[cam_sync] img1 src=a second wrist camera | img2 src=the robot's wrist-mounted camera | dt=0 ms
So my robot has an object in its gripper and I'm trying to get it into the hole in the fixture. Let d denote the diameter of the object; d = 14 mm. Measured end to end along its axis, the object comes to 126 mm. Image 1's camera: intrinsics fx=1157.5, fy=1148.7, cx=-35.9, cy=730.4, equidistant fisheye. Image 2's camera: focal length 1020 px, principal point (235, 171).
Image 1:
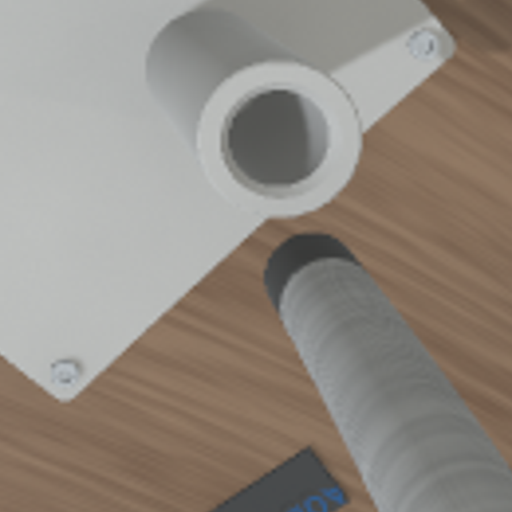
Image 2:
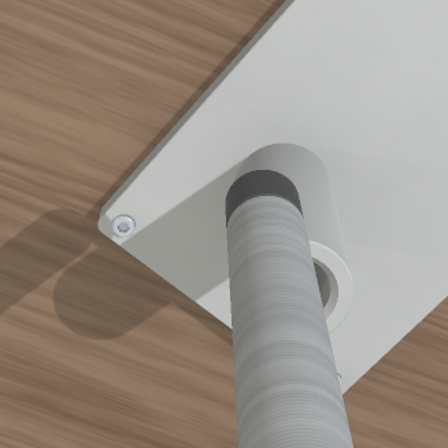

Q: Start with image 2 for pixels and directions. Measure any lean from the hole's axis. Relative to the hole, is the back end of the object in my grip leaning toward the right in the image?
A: Yes
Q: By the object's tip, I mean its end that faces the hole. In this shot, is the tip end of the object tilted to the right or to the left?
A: It's tilted to the left.
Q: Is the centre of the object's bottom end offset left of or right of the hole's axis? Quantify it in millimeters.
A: left, 5 mm
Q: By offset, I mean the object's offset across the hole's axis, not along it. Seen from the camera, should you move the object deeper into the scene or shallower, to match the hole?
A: Deeper
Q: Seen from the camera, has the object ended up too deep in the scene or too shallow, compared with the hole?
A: Too shallow
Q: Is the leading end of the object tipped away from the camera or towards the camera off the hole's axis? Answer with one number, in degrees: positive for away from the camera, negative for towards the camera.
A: -1
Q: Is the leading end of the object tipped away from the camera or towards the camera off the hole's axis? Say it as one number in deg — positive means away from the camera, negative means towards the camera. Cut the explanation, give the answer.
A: -1
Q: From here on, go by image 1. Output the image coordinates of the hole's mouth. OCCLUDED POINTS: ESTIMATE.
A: (281, 141)
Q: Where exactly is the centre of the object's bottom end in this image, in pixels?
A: (309, 274)
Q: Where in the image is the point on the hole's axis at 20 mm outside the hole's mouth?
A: (320, 181)
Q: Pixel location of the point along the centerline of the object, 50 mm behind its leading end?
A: (409, 432)
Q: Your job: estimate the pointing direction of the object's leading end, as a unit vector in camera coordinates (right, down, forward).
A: [0.03, -0.68, 0.74]
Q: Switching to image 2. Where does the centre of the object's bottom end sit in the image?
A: (262, 201)
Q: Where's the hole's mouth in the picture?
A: (294, 293)
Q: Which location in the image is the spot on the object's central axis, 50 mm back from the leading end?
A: (281, 348)
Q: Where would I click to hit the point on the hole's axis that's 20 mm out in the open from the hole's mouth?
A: (300, 348)
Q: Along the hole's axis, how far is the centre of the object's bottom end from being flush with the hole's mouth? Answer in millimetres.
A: 0 mm
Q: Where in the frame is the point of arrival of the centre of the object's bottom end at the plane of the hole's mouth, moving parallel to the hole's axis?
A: (262, 200)
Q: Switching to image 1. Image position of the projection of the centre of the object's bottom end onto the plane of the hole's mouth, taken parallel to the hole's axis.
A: (309, 273)
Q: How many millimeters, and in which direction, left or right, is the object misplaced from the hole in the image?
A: 7 mm, right
